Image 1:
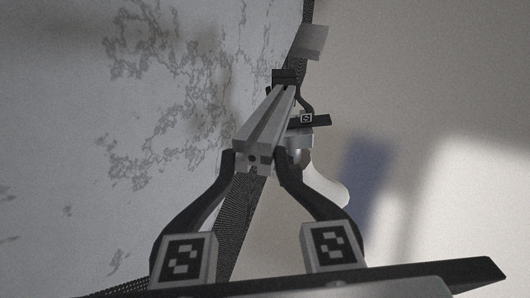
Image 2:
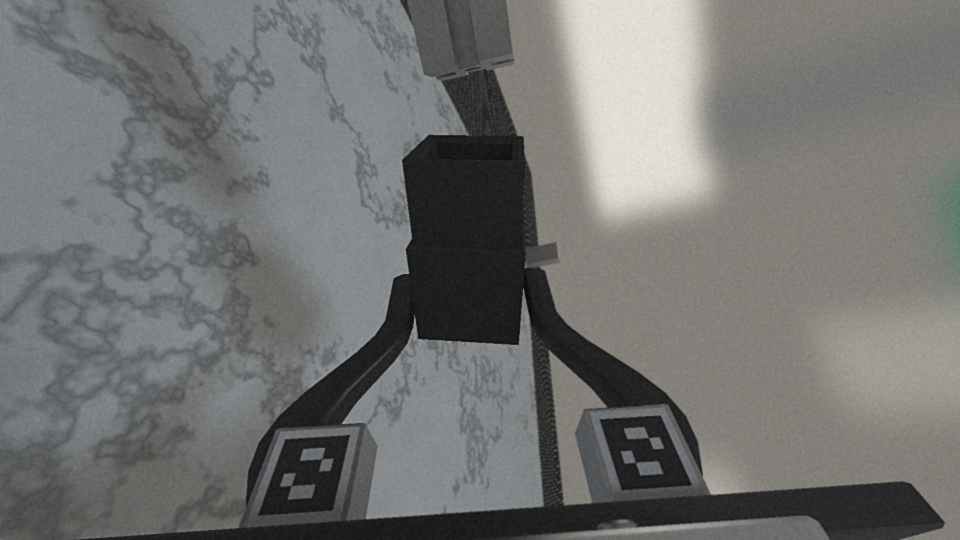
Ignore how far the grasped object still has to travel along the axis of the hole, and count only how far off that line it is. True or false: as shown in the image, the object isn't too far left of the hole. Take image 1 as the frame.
True

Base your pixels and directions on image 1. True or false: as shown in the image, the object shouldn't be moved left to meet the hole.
False

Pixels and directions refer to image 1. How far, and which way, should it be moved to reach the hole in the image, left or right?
1.5 mm left

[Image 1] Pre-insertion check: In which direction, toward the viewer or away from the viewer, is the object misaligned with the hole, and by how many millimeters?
Toward the viewer, 8.1 mm

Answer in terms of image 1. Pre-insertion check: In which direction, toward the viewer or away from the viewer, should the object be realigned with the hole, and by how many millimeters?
Away from the viewer, 8.1 mm

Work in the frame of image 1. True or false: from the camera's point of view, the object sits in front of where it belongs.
True

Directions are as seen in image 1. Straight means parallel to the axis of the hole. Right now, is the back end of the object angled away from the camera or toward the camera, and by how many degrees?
Toward the camera, 9 degrees

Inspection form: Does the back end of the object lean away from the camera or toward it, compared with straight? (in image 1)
The back end leans 9° toward the camera.

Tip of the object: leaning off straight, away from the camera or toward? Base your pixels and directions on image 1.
Away

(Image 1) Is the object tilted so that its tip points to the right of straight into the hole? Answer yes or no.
yes
